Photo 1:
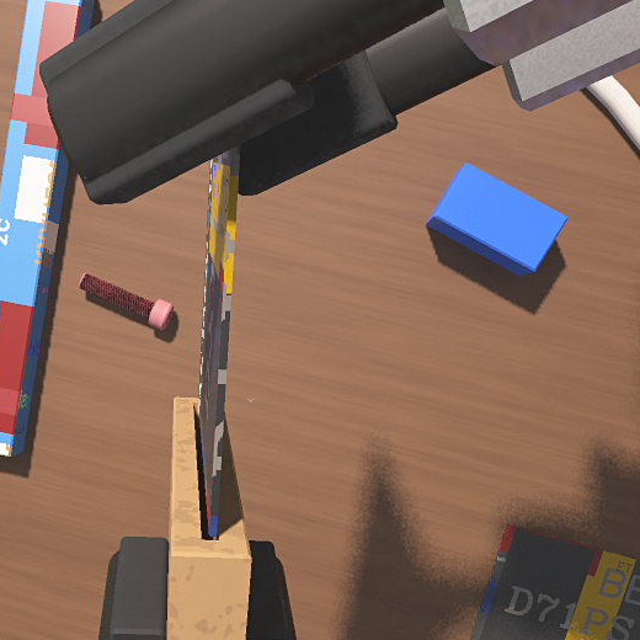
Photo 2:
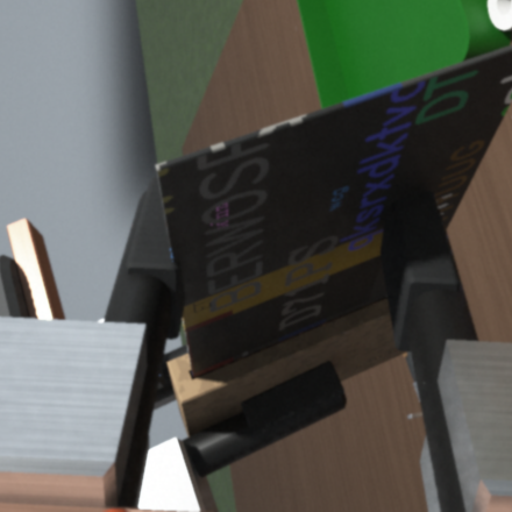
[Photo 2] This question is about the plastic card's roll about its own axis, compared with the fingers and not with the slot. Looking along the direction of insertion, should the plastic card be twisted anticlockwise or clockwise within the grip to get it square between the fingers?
clockwise
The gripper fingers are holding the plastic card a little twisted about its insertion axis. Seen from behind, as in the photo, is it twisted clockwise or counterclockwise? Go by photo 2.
Counterclockwise
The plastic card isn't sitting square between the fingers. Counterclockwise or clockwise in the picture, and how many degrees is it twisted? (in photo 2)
Counterclockwise, 25°
